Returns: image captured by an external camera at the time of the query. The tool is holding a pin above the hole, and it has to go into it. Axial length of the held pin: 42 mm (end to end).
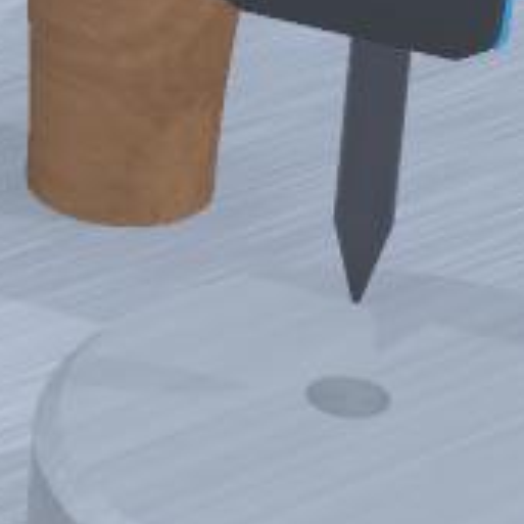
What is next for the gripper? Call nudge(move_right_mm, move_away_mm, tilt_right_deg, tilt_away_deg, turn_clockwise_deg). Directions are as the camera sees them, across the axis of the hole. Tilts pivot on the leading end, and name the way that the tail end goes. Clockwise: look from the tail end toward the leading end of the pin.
nudge(0.1, 0.2, 0, 0, 0)
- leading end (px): [355, 300]
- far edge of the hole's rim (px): [349, 376]
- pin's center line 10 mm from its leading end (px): [369, 159]
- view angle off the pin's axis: 62°
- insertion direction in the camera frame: [-0.04, 0.92, 0.39]
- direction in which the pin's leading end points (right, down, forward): [-0.04, 0.92, 0.39]
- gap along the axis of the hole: 7 mm
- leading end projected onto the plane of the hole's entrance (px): [345, 398]
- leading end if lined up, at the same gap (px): [357, 299]
